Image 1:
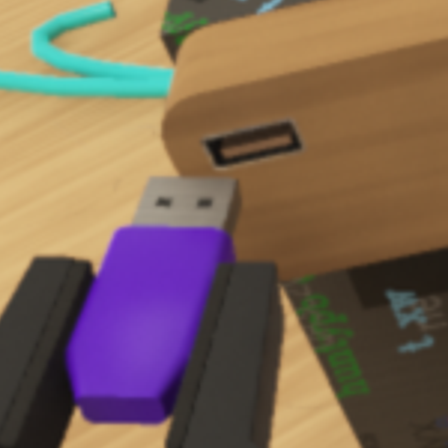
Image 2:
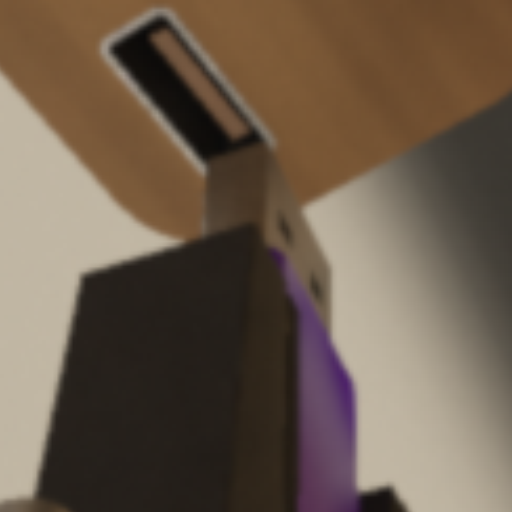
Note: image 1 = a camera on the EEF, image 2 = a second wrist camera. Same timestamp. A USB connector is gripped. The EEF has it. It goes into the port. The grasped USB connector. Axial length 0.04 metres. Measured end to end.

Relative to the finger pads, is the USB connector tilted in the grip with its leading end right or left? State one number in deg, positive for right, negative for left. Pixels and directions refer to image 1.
0.0

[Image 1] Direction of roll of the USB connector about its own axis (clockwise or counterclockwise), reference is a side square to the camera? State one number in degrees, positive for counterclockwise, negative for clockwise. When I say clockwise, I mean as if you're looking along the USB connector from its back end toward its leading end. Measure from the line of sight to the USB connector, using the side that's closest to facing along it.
22.8

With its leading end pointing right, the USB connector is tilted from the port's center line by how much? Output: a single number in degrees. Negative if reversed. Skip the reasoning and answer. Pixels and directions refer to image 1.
5.0

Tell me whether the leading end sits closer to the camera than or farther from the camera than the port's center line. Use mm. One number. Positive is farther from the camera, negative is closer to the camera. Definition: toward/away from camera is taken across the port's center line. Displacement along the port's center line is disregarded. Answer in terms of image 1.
5.2

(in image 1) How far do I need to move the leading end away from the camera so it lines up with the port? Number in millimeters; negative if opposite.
-5.2

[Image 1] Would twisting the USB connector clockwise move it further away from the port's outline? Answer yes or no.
Yes

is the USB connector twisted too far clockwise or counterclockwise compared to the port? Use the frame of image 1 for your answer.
clockwise

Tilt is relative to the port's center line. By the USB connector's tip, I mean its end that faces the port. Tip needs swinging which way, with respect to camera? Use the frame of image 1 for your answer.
Away from the camera.

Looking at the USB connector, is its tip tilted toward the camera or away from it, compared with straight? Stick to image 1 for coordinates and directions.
toward

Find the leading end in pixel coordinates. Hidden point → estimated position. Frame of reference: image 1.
(196, 189)

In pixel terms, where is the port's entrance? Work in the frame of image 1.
(253, 144)

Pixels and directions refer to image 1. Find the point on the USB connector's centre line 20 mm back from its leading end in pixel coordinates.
(162, 289)

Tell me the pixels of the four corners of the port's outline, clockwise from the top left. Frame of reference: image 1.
(203, 140), (291, 120), (303, 149), (217, 168)

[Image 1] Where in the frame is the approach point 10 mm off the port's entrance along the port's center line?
(247, 189)

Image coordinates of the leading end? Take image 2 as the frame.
(270, 214)

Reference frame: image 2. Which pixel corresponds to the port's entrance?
(189, 97)

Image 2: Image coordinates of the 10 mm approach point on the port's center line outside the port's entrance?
(173, 176)

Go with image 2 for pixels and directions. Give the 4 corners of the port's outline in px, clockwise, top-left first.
(104, 47), (162, 11), (271, 145), (214, 177)

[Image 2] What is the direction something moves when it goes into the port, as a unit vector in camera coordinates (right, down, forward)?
[0.04, -0.62, 0.78]

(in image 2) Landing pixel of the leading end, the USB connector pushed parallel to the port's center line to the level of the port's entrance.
(275, 172)

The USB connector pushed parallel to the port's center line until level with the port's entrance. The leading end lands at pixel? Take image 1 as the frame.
(200, 165)

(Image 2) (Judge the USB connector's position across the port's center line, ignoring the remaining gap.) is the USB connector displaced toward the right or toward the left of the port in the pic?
toward the right

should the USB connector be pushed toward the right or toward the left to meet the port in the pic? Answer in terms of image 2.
toward the left
